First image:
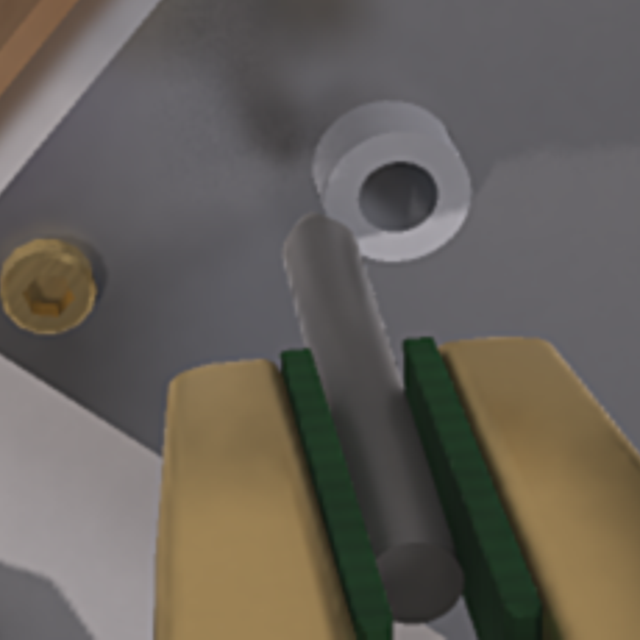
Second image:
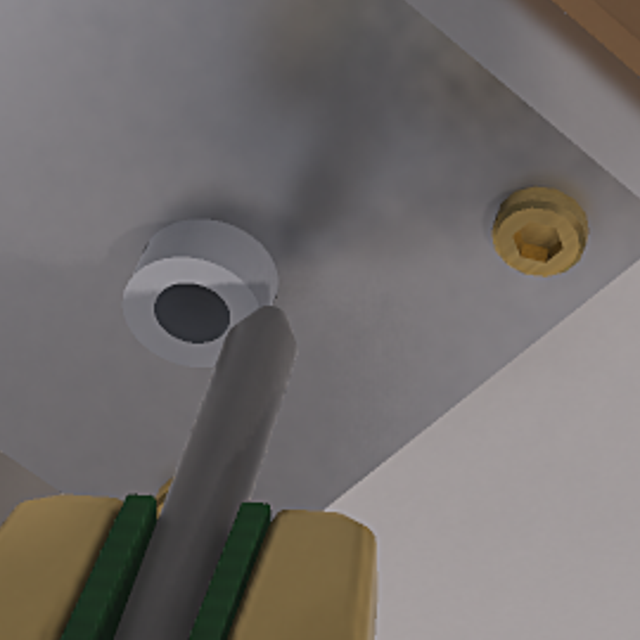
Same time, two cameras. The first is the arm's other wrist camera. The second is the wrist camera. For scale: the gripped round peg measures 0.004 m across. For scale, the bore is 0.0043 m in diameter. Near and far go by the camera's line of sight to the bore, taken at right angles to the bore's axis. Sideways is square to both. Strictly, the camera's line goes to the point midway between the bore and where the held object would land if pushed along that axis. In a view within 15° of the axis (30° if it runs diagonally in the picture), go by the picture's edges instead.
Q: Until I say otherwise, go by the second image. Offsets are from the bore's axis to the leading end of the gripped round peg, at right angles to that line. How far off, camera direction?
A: 2.6 mm too close to the camera.
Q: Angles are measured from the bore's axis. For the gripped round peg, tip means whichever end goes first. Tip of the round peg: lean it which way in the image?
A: Right
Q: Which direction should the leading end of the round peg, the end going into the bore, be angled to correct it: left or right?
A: right
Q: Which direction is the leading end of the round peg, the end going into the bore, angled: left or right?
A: left
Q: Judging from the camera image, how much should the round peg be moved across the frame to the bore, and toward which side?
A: 4.1 mm toward the left
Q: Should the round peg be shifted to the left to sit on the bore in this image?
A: Yes
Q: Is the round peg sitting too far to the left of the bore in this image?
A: No
